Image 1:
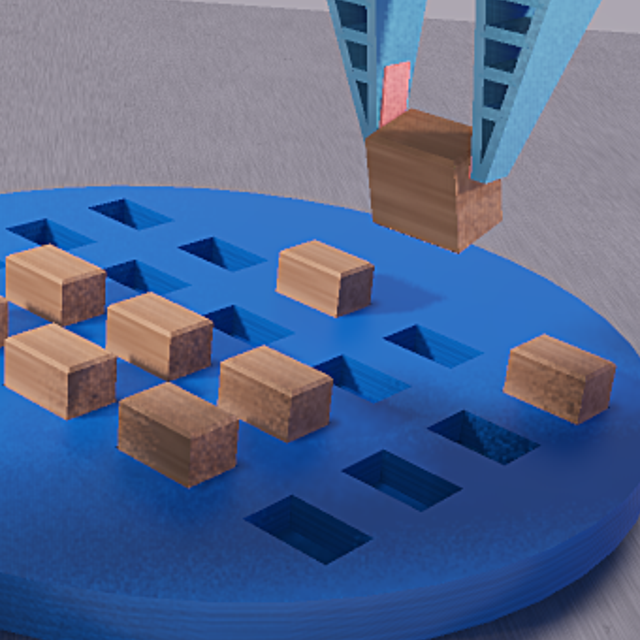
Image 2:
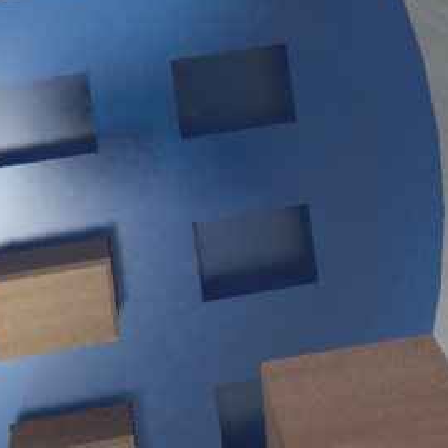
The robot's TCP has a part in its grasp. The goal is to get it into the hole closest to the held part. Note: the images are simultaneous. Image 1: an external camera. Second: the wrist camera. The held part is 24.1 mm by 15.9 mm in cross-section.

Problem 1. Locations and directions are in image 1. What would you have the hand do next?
Tilt the part's back end 10 deg right and 12 deg away from the camera, pivoting on its leading end. Then push it straight in.

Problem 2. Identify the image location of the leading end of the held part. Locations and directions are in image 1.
[437, 225]

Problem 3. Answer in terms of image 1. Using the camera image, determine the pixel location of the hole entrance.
[401, 479]

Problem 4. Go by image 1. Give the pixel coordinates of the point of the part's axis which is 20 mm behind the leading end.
[432, 145]

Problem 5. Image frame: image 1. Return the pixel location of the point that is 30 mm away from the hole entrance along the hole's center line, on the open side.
[417, 368]

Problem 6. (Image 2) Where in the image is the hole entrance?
[255, 252]

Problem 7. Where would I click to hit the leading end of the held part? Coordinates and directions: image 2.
[347, 391]

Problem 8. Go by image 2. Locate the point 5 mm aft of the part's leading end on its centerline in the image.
[358, 418]

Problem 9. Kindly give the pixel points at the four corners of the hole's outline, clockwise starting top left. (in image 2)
[192, 222], [308, 203], [318, 282], [202, 302]

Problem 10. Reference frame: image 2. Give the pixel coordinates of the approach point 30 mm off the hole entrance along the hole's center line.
[289, 302]

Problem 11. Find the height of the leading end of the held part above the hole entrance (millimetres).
65.4 mm

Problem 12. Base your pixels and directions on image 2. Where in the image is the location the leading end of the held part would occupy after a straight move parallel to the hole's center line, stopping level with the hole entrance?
[255, 252]

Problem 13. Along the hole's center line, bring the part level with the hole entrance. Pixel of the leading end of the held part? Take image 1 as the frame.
[401, 479]
